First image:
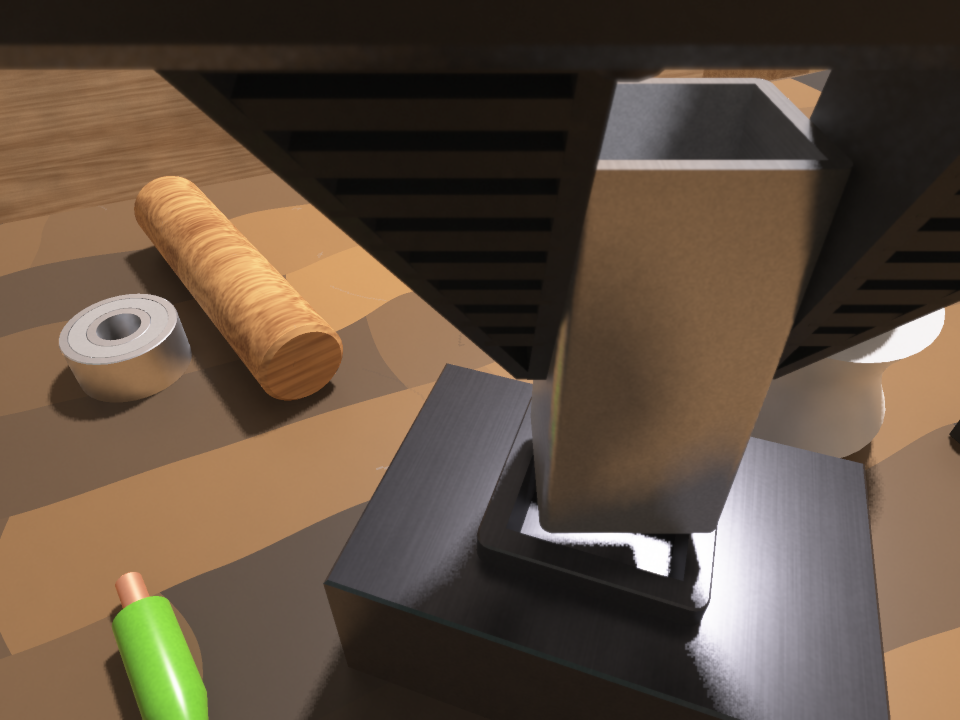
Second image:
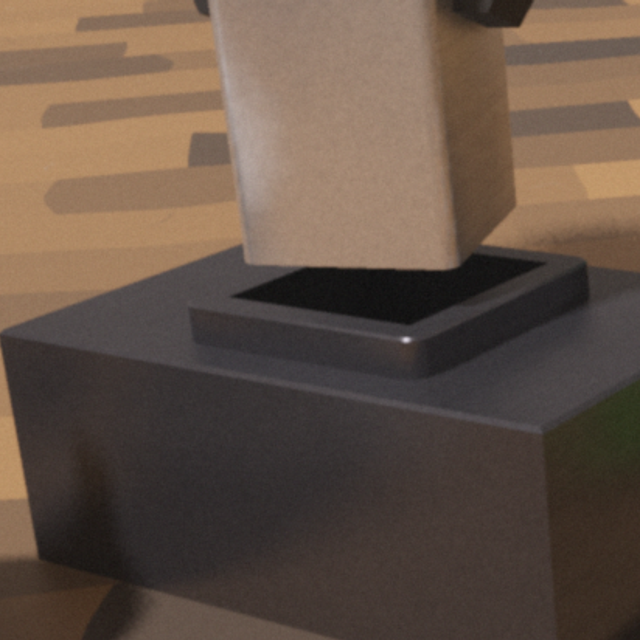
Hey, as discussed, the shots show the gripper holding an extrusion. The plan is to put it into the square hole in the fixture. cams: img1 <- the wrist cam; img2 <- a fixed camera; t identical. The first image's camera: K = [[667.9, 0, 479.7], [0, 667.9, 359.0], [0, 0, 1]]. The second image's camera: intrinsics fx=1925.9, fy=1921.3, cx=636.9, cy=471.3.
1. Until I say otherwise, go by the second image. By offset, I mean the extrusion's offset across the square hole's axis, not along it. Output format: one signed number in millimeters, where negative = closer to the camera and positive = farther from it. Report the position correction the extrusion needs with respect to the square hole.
-0.6

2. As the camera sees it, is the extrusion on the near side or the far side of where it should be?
the far side

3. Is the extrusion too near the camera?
No

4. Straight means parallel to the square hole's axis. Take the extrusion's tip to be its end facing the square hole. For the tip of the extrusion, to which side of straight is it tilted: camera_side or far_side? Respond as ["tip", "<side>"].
["tip", "far_side"]
